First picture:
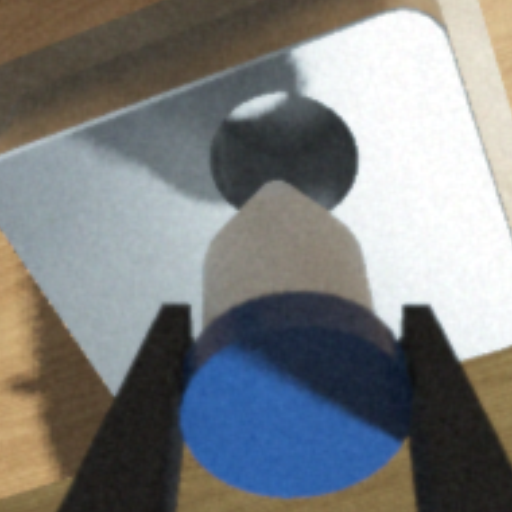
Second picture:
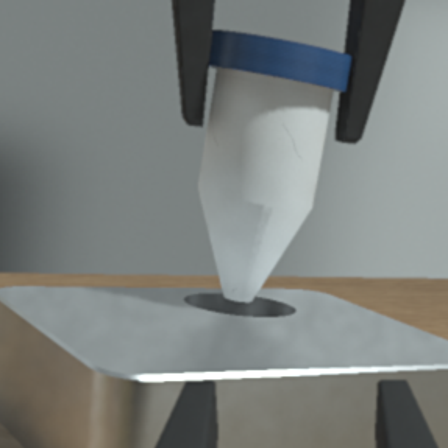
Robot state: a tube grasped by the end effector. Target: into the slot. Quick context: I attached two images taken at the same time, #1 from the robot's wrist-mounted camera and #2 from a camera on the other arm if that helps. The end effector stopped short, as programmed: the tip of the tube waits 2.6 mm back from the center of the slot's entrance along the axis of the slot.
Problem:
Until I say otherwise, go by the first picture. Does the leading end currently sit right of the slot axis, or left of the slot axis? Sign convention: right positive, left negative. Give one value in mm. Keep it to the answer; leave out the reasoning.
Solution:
-1.4
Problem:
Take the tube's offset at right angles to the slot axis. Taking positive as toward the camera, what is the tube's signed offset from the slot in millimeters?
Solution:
-6.1 mm
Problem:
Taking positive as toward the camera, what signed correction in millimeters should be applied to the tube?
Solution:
+6.1 mm
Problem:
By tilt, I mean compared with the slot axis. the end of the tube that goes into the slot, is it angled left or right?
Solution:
left
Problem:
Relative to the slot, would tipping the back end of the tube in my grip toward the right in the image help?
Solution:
No
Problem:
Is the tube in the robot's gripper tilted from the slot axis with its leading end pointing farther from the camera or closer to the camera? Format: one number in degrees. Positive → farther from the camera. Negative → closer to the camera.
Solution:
0
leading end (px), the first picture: (276, 196)
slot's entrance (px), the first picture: (284, 162)
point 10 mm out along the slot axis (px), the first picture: (284, 188)
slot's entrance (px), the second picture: (240, 304)
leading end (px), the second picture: (237, 298)
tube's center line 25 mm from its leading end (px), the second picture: (254, 200)
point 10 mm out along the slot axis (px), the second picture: (244, 266)
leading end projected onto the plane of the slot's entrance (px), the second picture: (236, 308)
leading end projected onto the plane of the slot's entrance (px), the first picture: (276, 189)
